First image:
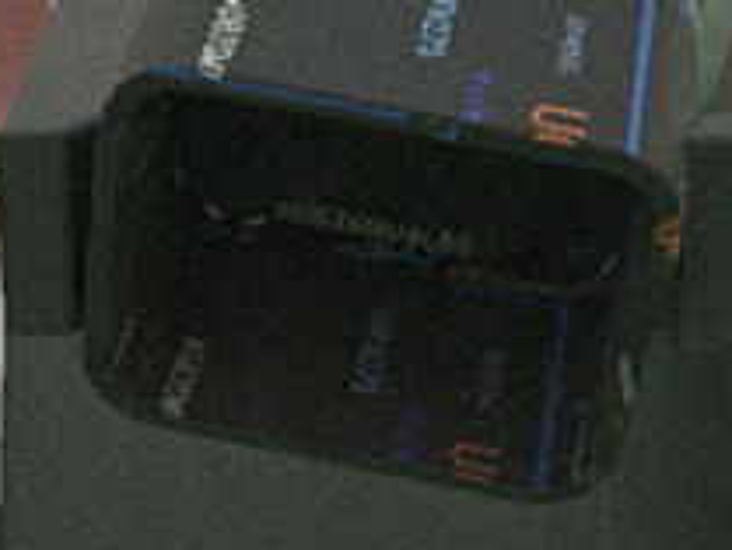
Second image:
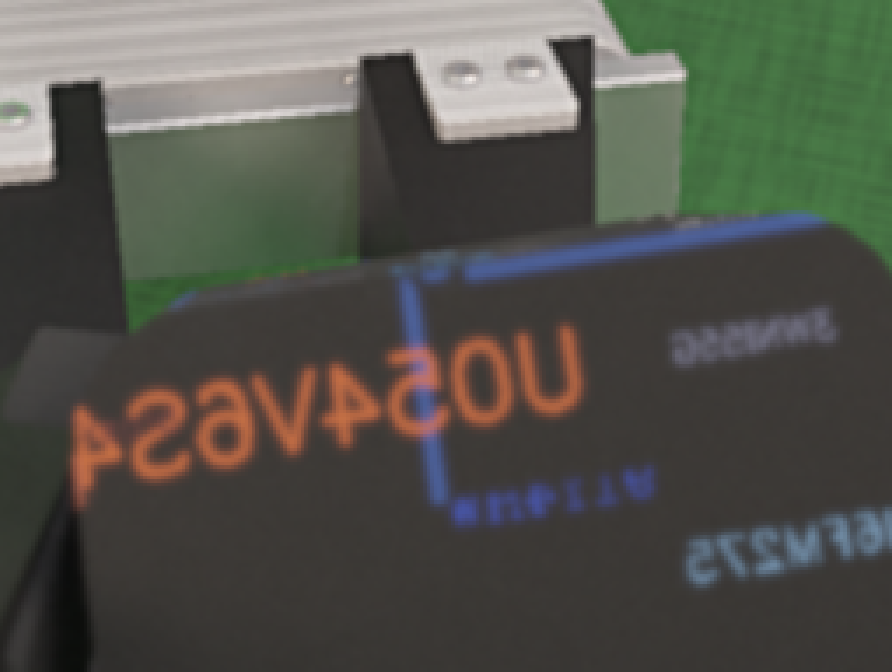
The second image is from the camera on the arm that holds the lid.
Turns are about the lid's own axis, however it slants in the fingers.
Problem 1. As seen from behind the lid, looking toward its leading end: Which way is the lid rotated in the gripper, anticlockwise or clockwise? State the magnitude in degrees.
Anticlockwise, 14.2 deg
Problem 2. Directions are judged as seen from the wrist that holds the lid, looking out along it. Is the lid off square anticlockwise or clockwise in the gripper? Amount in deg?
Anticlockwise, 14.2 deg
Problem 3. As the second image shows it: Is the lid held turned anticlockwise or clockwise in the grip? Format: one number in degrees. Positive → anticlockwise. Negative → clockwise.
+14.2
